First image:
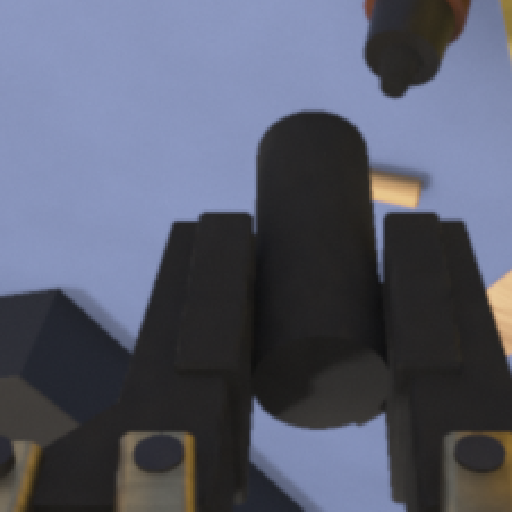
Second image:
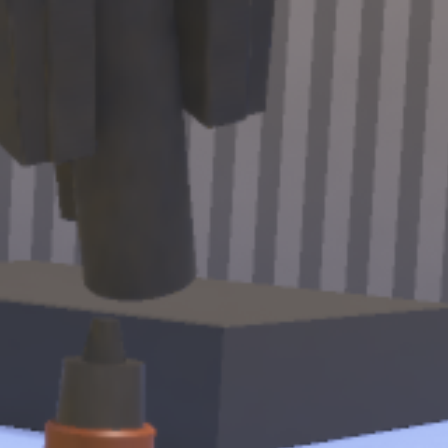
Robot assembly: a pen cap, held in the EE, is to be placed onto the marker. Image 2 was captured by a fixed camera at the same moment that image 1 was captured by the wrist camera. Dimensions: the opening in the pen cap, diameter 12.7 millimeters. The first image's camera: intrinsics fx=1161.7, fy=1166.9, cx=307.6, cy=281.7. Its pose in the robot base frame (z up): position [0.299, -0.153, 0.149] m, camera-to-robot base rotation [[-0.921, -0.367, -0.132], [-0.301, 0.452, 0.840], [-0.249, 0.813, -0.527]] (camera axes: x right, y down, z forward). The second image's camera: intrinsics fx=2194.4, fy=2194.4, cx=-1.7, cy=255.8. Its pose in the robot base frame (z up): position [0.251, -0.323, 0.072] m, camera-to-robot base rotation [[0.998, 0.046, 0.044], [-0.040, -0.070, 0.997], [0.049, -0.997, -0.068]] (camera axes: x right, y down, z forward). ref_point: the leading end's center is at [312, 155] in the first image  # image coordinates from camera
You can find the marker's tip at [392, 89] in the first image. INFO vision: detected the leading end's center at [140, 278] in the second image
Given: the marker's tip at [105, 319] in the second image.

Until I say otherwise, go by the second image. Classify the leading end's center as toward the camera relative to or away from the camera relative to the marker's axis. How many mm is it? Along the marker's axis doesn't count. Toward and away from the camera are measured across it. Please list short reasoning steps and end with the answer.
The second image: leading end at [140, 278], marker at [105, 319]
The first image: leading end at [312, 155], marker at [392, 89]
Let g be the gap along the axis, d the offset away from the second image's camera, and s the offset to the right in the second image
s ≈ 4.3 mm
In the second image it looks 5.8 mm out along the axis: 1.0 g + 0.09 d = 5.8
In the first image it looks 11.7 mm out along the axis: 0.74 g + 0.64 d - 0.19 s = 11.7
Solving: g = 4.5 mm, d = 14.3 mm
So: away, 14.3 mm

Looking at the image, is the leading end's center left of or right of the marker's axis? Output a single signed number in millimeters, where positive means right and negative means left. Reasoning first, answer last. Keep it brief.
Leading end at [140, 278], marker at [105, 319]
Gap along the axis ≈ 4.5 mm
Pushed straight on, it lands at [138, 311]
Its miss has a component of 32.4 px right
Scale that way ≈ 7.52 px/mm
Offset = 32.4 / 7.52 = 4.3 mm
So: 4.3

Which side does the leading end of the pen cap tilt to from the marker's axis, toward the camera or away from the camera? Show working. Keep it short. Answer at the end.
If it were straight, the pen cap would be seen about 86° from end-on
It's seen about 66° from end-on
Its back end leans 86 - 66 = 20° toward the camera, so its leading end points away from the camera
So: away
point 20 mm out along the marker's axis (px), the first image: [358, 208]
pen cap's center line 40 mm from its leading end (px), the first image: [320, 368]
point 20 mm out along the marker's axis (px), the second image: [113, 165]
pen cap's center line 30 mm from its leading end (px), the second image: [120, 69]
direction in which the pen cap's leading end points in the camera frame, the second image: [0.11, 0.92, 0.38]
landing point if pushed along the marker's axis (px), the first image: [320, 131]

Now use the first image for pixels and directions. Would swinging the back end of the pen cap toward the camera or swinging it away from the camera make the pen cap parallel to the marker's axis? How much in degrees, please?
away, 17 deg

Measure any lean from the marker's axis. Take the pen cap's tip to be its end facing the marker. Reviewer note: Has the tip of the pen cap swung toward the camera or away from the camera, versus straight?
The tip has swung 17° away from the camera.
